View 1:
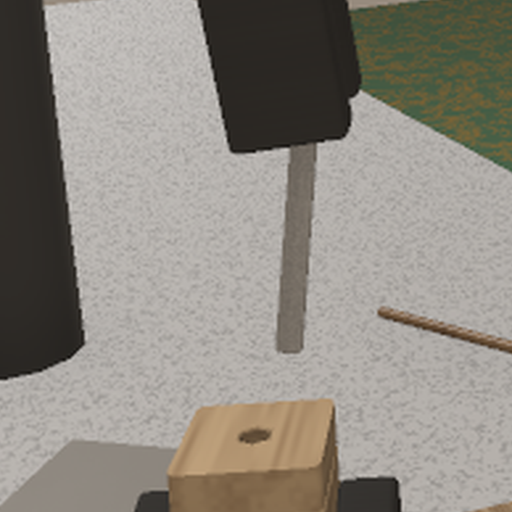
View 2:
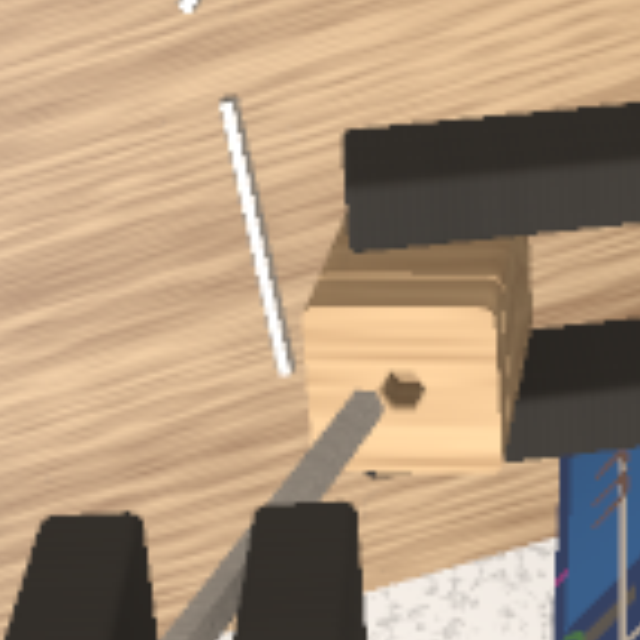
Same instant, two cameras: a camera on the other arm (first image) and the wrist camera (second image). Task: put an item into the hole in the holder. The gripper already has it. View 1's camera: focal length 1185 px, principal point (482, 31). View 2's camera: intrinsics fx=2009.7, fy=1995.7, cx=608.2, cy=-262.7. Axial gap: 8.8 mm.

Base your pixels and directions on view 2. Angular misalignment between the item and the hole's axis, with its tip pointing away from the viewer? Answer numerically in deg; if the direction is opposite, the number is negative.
4

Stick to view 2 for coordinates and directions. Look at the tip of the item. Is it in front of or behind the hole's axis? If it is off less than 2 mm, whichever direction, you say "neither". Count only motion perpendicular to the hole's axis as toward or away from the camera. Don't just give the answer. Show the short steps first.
View 2: tip at (366, 405), hole at (402, 390)
View 1: tip at (288, 351), hole at (255, 435)
Let g be the gap along the axis, d the offset away from view 2's camera, and s the offset to the right in view 2
s ≈ -2.4 mm
In view 2 it looks 1.9 mm out along the axis: 0.55 g + 0.83 d + 0.01 s = 1.9
In view 1 it looks 8.1 mm out along the axis: 0.91 g + 0.21 d - 0.36 s = 8.1
Solving: g = 8.8 mm, d = -3.5 mm
Answer: in front

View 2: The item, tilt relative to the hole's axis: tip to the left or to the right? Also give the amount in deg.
right, 10°

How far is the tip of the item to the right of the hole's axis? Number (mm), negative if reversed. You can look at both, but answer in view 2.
-2.4

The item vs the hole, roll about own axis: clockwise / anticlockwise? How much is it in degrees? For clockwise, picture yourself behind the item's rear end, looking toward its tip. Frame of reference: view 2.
Can't tell exactly from this view: somewhere between 25° clockwise and 3° anticlockwise. A closer look or another angle would help.
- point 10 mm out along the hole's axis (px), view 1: (248, 346)
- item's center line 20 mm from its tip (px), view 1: (302, 166)
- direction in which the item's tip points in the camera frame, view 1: [-0.07, 1.00, -0.02]
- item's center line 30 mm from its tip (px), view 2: (213, 608)
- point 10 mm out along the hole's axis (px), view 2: (381, 460)
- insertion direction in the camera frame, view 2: [0.07, -0.24, 0.97]
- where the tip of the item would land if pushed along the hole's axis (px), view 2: (386, 347)
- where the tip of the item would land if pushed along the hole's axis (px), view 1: (294, 427)

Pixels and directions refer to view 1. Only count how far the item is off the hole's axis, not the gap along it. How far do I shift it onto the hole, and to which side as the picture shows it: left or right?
4.2 mm to the left

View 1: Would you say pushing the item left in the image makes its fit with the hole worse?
No

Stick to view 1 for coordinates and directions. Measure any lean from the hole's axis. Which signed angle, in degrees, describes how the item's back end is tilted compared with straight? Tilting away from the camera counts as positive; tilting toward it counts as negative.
+7°

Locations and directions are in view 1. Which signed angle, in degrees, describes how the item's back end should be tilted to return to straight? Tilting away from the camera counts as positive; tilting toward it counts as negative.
-7°
